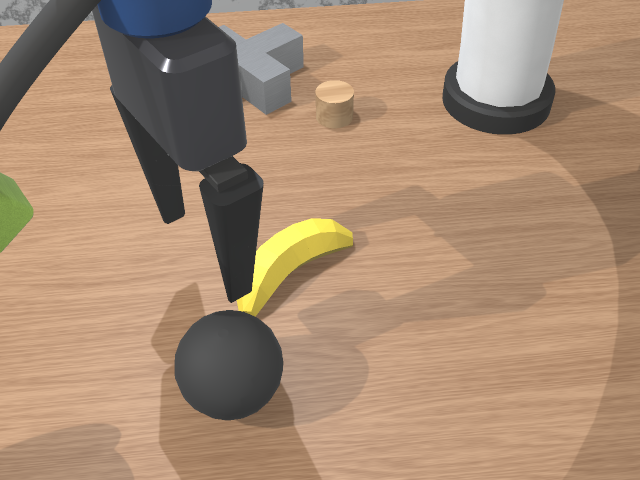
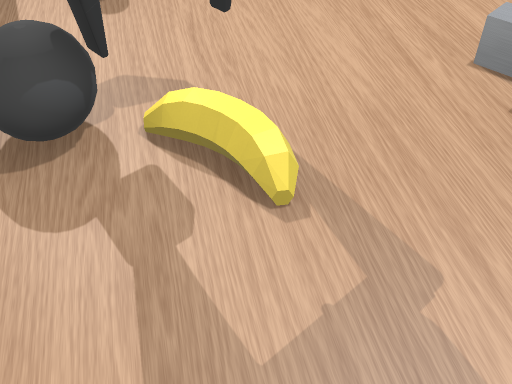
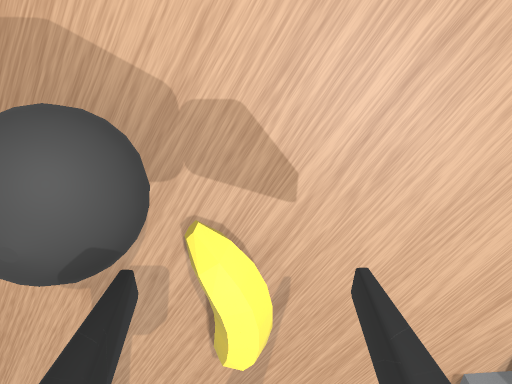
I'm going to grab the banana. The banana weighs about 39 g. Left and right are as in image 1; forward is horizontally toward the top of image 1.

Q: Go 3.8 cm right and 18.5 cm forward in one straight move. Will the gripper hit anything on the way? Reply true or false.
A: false
